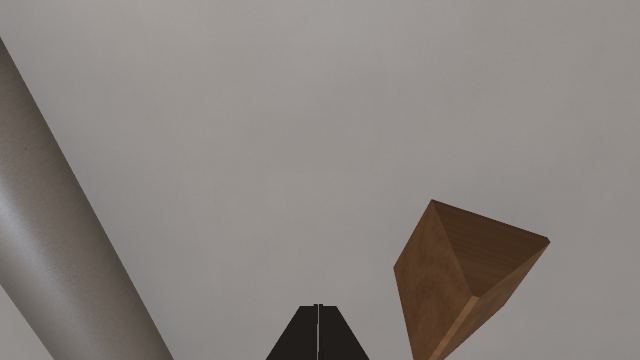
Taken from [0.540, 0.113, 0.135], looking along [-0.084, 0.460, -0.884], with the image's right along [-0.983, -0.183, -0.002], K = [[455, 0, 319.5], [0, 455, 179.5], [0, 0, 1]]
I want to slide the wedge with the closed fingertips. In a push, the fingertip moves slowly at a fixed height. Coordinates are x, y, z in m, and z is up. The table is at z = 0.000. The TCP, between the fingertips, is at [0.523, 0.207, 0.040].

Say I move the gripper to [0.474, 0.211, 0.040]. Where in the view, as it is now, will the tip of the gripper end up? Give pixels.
[479, 355]

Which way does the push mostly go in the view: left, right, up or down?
right

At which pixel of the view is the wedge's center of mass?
[464, 277]

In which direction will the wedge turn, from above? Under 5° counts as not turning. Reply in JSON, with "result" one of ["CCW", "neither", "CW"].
{"result": "CCW"}

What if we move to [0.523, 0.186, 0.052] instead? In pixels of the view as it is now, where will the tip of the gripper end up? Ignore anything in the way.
[334, 294]

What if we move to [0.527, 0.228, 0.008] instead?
[297, 297]
